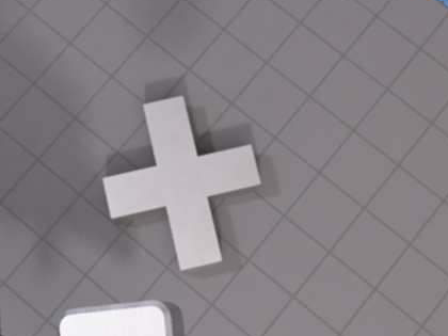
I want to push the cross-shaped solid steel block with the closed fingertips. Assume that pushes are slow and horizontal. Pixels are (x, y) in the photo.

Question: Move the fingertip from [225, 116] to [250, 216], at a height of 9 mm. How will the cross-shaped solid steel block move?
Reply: It slides, and turns clockwise by about 45° (seen from above).
